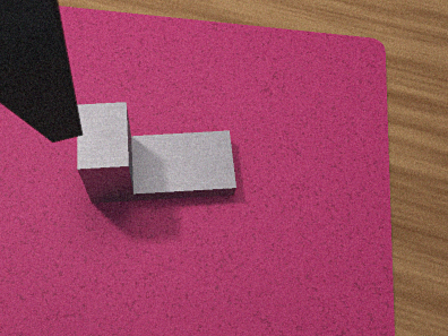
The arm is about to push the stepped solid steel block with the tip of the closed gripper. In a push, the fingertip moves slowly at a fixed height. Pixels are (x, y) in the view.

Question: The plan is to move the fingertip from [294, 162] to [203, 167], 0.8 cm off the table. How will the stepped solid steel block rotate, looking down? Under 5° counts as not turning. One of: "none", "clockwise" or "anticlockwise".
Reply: none
